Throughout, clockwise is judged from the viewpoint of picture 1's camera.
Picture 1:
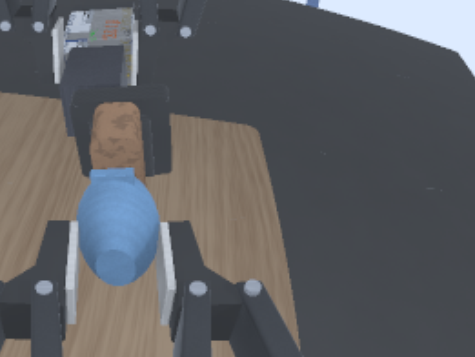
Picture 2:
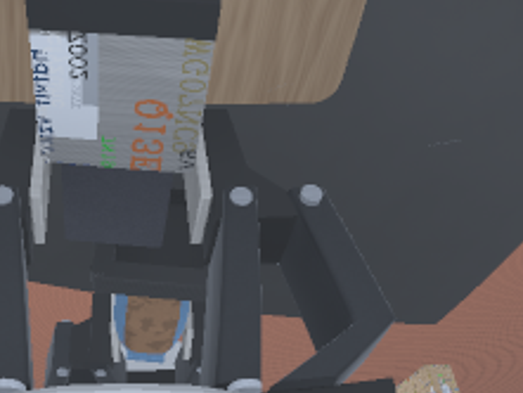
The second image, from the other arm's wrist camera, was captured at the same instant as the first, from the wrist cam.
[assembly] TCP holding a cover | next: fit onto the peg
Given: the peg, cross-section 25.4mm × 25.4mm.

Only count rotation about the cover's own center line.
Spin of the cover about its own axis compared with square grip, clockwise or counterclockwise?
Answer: counterclockwise
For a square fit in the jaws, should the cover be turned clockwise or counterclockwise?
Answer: clockwise
